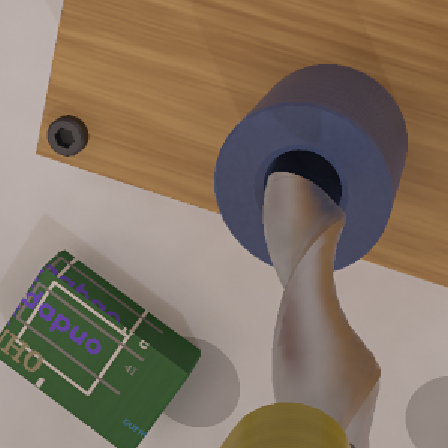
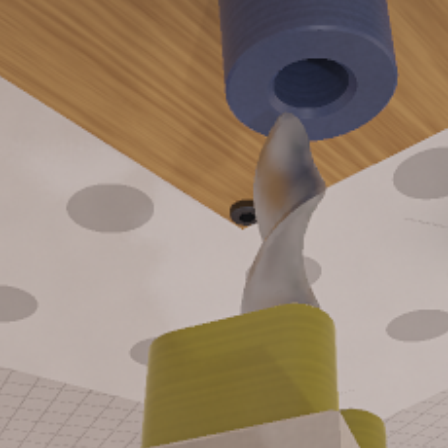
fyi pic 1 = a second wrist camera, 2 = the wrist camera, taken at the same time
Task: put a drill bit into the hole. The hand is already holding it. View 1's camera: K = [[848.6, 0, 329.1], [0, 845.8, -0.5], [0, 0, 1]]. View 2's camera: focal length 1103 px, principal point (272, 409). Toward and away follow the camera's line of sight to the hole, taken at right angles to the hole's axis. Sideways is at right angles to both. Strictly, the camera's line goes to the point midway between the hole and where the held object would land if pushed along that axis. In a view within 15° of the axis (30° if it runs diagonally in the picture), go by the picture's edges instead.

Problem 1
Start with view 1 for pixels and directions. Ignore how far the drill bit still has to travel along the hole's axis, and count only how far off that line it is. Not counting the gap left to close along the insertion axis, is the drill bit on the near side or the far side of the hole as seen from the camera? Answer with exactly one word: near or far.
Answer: near
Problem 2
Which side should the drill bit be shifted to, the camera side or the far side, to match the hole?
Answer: The far side, 3 mm.
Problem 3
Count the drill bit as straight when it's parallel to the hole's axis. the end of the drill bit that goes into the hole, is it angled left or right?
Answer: left
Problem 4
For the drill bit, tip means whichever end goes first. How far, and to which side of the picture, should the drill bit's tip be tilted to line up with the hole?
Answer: 19° to the right
